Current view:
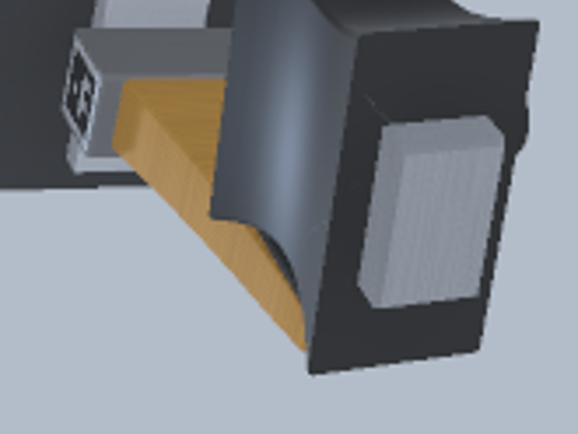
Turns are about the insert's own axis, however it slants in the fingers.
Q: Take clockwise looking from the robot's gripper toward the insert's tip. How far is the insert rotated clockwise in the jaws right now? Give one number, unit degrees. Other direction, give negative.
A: 4
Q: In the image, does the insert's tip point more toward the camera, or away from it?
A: toward
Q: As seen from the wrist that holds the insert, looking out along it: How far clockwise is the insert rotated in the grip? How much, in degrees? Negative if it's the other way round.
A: 4
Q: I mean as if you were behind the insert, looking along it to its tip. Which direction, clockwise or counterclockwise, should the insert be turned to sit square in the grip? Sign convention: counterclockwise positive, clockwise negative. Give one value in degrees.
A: 4
